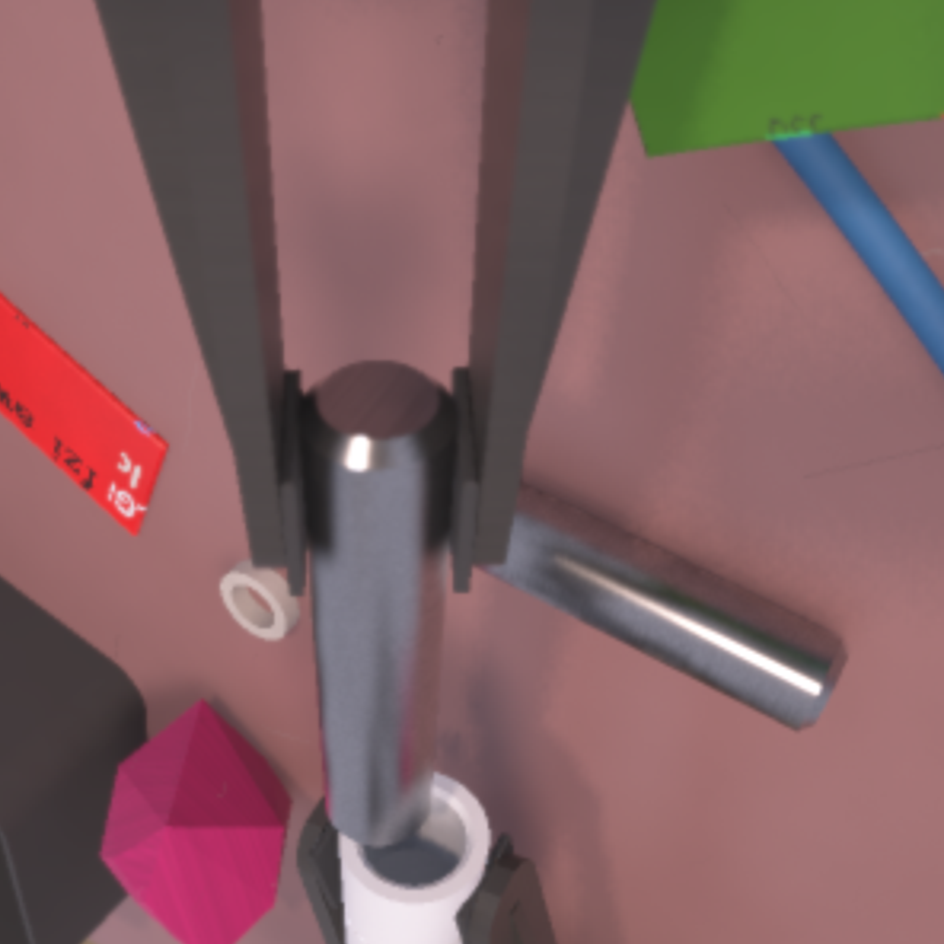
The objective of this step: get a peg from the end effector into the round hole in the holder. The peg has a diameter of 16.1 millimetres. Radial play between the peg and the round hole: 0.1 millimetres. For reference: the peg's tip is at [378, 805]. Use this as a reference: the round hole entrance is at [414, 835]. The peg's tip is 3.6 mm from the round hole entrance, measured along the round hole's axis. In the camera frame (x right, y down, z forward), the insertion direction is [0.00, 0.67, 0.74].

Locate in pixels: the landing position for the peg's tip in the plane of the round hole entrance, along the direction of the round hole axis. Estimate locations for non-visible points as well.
[378, 816]
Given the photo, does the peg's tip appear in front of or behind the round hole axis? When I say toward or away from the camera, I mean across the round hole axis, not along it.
behind
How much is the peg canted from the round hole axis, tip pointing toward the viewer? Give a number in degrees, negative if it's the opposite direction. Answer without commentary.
2
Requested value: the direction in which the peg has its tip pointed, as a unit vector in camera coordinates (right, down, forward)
[0.00, 0.69, 0.72]
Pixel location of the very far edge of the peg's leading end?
[379, 772]
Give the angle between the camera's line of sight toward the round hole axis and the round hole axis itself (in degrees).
25 deg
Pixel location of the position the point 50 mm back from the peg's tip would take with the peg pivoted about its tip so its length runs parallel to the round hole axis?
[377, 615]
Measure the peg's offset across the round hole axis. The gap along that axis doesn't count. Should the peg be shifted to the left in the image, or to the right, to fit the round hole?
It should be shifted to the right.
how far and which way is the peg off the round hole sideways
5.7 mm left
